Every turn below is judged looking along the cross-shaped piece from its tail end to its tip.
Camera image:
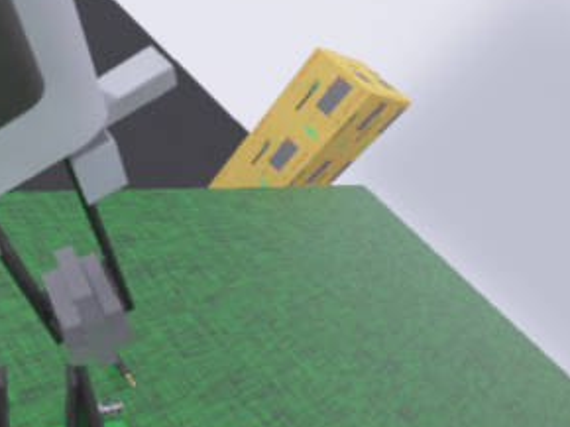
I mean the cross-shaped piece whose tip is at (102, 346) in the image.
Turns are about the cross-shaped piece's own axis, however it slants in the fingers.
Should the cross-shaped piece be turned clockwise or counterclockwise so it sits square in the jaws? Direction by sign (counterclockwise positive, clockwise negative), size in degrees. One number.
-6
